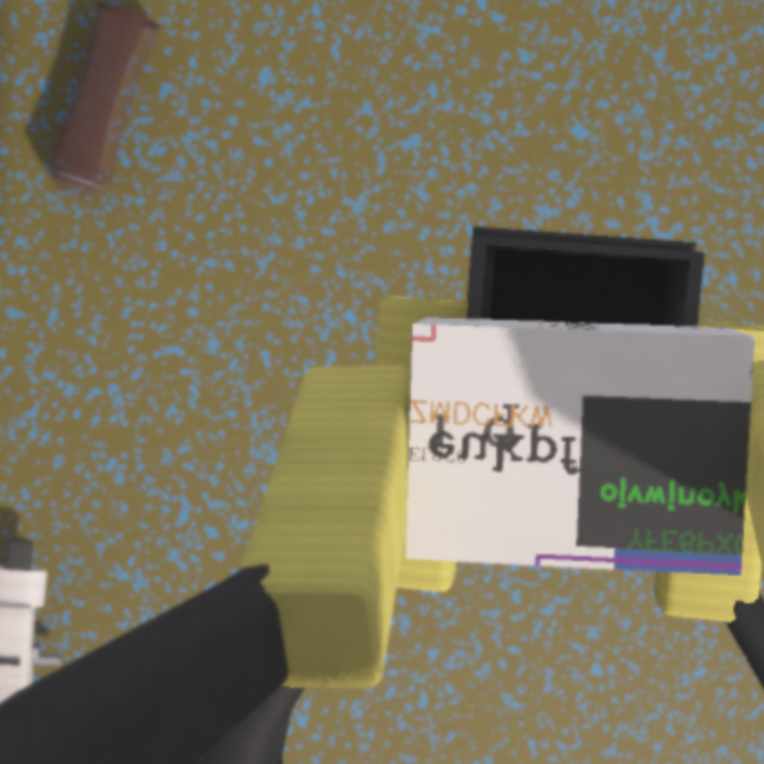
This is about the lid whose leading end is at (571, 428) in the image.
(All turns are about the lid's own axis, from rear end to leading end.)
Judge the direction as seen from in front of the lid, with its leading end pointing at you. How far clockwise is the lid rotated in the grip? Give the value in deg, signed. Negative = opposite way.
-3
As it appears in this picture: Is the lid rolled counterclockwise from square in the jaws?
No
